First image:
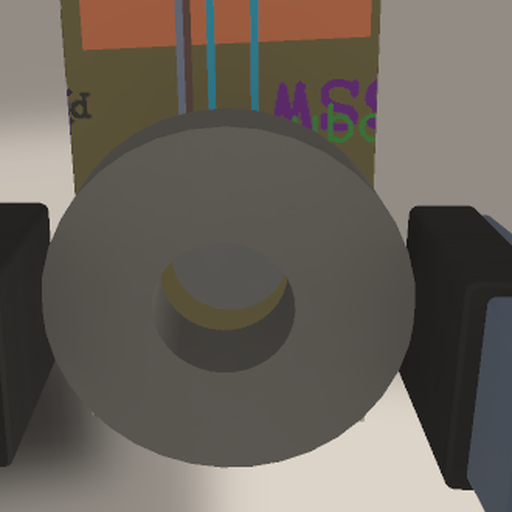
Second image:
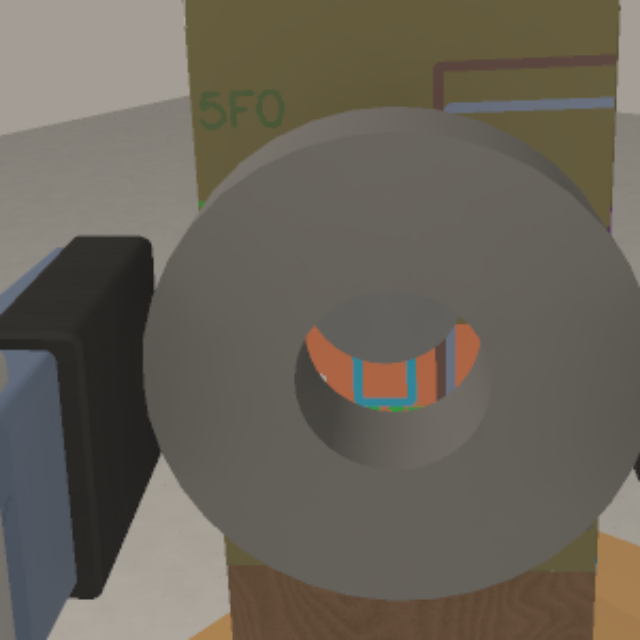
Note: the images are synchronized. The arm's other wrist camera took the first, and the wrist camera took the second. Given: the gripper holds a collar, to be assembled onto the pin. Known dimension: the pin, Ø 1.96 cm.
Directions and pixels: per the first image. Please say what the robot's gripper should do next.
Move the collar 1.0 mm right and 1.3 mm to the far side. Then guide it straight on.
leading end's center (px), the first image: (223, 272)
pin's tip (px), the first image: (229, 256)
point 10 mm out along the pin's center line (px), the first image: (229, 279)
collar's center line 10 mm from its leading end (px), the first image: (223, 298)
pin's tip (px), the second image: (384, 290)
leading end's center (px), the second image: (392, 332)
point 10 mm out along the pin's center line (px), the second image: (383, 319)
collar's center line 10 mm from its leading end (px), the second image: (391, 367)
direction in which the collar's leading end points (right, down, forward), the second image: [0.12, -0.31, 0.94]
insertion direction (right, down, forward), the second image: [0.12, -0.31, 0.94]
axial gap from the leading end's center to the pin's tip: 10.4 mm
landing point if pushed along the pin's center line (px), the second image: (392, 300)
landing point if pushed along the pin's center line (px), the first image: (223, 249)
